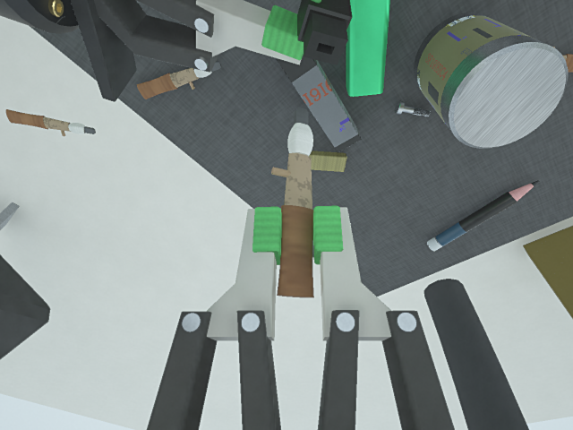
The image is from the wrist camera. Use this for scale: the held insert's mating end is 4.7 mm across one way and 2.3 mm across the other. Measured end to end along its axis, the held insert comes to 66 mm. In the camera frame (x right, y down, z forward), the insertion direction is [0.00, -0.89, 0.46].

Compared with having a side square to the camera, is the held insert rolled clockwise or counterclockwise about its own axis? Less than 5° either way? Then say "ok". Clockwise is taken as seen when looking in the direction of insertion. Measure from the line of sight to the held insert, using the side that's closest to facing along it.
clockwise
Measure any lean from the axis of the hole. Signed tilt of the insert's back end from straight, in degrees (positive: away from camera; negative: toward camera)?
+8°
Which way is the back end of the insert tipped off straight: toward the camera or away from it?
The back end is tipped away from the camera.
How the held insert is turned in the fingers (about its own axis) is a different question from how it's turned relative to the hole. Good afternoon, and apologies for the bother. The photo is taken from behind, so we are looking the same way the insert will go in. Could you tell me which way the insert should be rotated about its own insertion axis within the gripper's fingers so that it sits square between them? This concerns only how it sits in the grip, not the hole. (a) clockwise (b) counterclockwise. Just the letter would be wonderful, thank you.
b
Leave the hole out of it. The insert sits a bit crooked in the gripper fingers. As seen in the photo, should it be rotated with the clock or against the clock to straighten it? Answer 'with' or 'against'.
against
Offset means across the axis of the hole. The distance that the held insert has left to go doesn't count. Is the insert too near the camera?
No
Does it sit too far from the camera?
Yes.
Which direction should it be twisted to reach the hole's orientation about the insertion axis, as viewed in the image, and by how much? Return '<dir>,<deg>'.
counterclockwise,7
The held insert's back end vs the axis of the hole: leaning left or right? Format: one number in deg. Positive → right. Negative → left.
-3
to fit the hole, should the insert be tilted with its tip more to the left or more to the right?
left
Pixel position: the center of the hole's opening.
(325, 48)
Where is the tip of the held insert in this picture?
(301, 109)
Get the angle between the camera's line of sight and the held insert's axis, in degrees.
52°
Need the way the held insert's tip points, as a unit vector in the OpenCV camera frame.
[0.04, -0.95, 0.32]
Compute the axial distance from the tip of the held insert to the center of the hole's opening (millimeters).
0.8 mm
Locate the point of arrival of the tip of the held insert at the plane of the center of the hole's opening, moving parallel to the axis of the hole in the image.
(301, 107)
